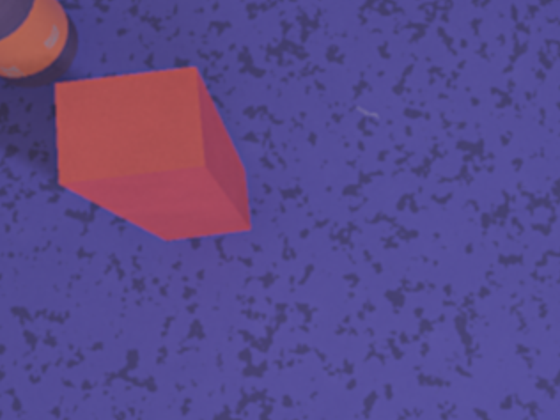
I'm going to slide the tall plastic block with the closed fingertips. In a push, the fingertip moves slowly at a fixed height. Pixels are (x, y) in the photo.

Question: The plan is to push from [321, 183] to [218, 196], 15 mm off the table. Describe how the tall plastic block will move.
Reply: It slides along with almost no turn.

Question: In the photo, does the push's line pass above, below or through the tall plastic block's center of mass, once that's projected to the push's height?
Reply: Through it

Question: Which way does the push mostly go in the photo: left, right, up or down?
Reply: left
